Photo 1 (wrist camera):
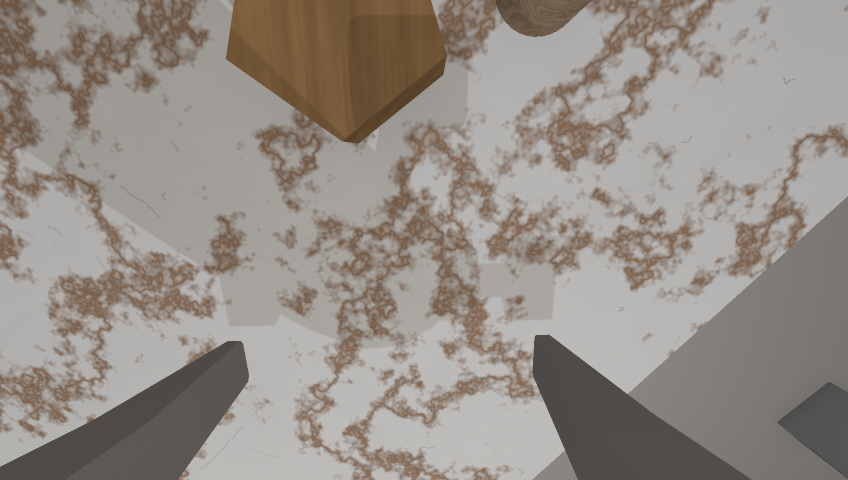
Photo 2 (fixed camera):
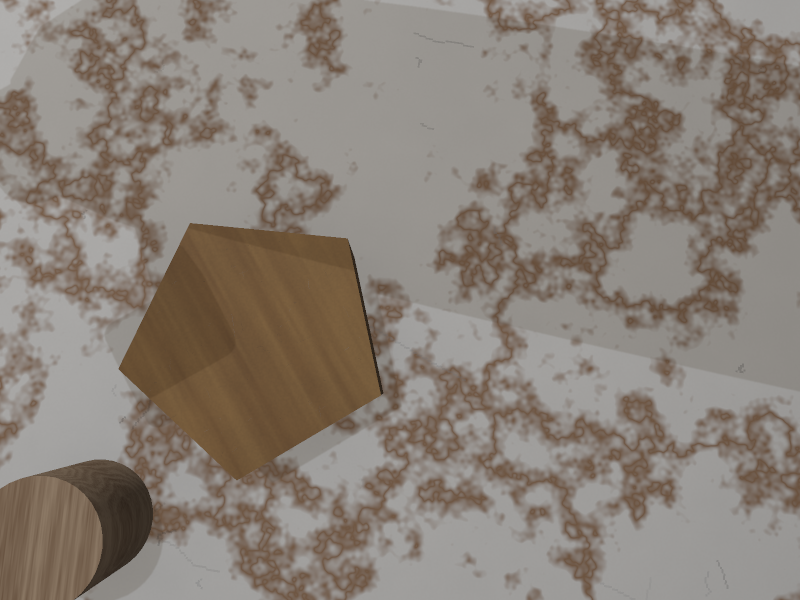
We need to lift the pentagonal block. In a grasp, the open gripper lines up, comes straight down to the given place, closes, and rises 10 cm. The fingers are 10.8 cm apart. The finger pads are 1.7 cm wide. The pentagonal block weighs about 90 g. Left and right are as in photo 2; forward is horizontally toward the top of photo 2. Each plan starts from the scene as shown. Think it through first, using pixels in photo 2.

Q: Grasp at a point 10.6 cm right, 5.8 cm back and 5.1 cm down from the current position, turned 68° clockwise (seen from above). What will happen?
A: Open fingertips: (230, 148) and (467, 325)
Their height above the table: 1.1 cm
Way in: clear.
The fingers overlap it by 2.2 cm from their tips.
They meet a corner or a slope.
That's too steep for friction to hold.
Answer: It slips out as the fingers close.

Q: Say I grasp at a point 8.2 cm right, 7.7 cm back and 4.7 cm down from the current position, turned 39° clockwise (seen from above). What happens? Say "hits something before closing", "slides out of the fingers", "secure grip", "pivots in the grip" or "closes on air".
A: Open fingertips: (126, 266) and (429, 306)
Their height above the table: 1.4 cm
Way in: clear.
The fingers overlap it by 1.8 cm from their tips.
Width at the pads: 6.7 cm
Once gripped, the pads press on it about 20° from head-on.
Weight: about 90 g
Center of mass: (265, 342), 2.0 cm horizontally from the middle of where it's gripped
The pads can hold that.
Answer: secure grip
